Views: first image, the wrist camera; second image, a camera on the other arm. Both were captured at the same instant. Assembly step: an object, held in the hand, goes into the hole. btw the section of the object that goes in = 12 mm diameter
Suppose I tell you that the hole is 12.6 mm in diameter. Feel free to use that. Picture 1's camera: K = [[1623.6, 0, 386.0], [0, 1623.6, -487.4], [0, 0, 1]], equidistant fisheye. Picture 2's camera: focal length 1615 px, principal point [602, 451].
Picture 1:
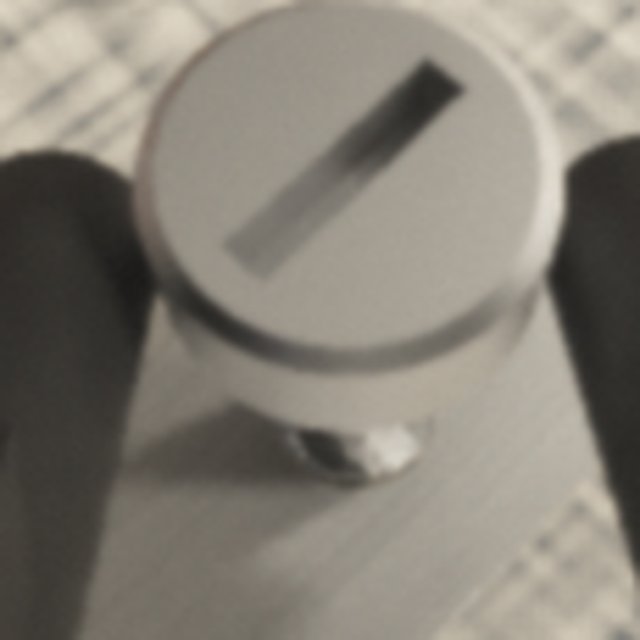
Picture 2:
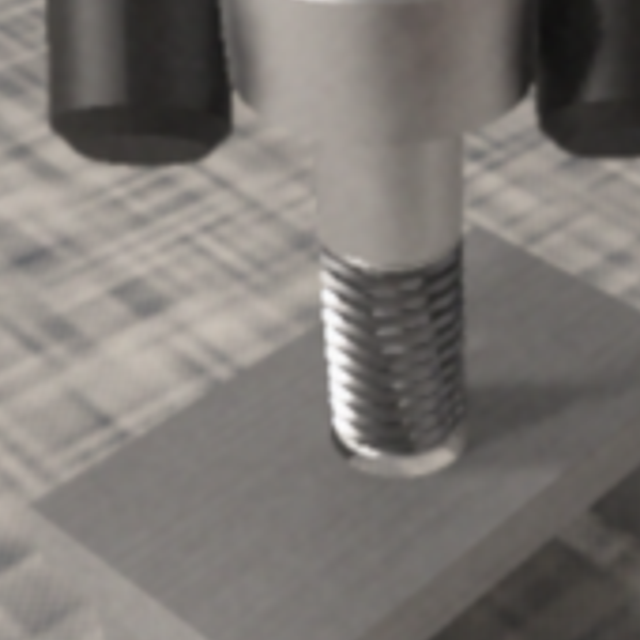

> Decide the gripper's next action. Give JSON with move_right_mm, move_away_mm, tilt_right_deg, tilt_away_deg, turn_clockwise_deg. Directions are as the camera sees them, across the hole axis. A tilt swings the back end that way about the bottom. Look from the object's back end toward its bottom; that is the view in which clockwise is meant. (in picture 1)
{"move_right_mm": -0.1, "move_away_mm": 0.0, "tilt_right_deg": 0, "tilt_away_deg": 0, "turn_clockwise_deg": 0}
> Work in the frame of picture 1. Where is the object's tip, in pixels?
[355, 411]
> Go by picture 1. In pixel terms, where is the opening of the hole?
[354, 415]
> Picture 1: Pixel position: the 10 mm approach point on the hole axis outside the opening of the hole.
[353, 378]
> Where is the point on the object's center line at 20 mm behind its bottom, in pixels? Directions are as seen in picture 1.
[352, 331]
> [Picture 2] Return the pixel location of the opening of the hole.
[401, 428]
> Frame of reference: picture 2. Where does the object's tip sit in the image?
[399, 419]
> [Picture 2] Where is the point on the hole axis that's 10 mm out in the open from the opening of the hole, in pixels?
[397, 341]
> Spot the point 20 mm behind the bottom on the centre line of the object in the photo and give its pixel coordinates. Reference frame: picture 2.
[391, 234]
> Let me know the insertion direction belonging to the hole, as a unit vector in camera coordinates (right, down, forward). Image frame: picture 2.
[-0.05, 0.74, 0.68]
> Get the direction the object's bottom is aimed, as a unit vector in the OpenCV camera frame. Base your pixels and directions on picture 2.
[-0.05, 0.74, 0.68]
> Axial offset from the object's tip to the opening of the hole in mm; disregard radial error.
1.1 mm
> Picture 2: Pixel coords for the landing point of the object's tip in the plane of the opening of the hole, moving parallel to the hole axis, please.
[400, 428]
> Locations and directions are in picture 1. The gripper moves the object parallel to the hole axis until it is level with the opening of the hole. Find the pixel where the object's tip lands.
[355, 415]
